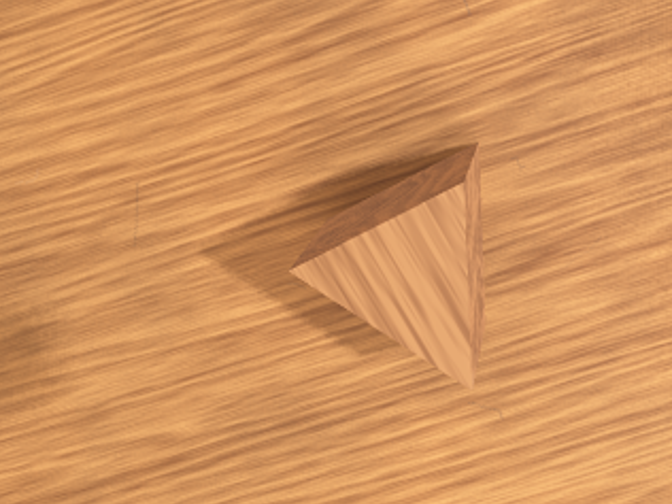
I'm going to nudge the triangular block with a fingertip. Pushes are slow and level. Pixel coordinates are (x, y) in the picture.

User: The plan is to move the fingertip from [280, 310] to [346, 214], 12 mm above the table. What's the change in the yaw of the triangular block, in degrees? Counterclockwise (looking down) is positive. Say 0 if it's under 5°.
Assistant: -41
